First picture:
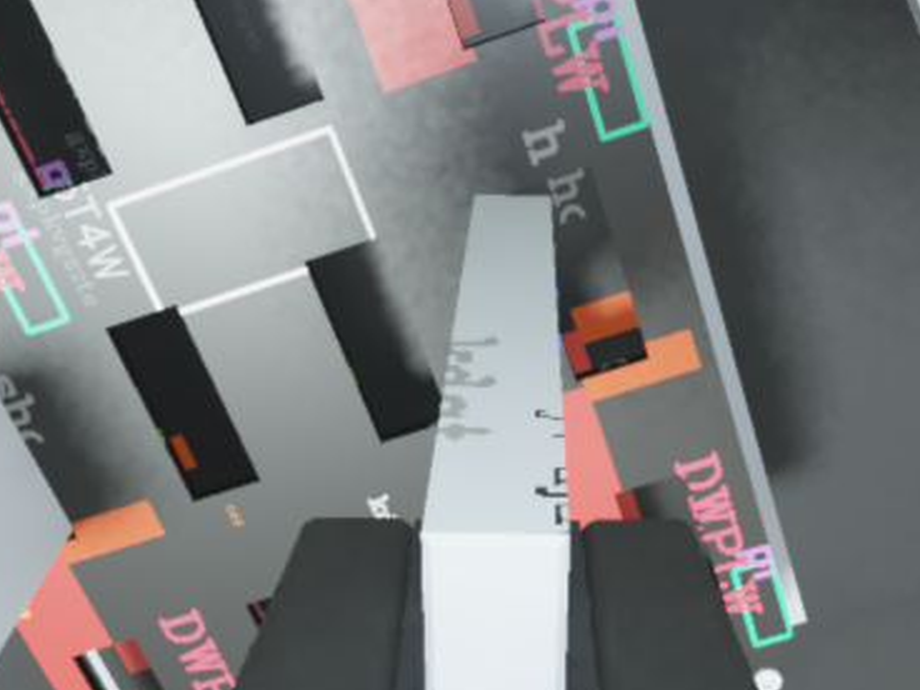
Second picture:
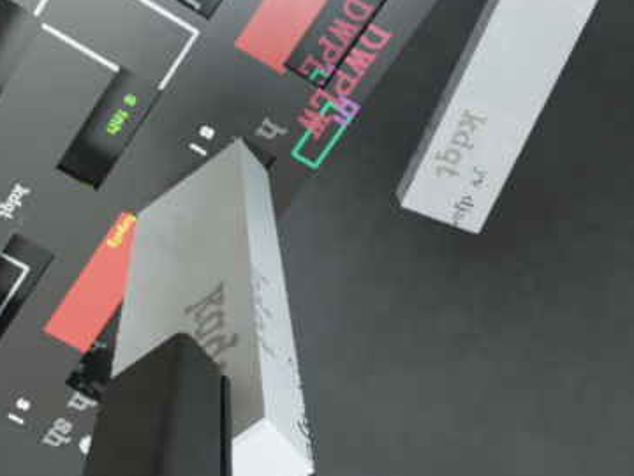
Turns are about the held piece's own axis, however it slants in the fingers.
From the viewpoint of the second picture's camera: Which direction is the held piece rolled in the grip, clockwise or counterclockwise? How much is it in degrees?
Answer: 0 deg
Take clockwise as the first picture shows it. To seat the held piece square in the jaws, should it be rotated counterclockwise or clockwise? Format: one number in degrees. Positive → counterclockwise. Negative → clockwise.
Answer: 0
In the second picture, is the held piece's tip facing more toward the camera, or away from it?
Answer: Away
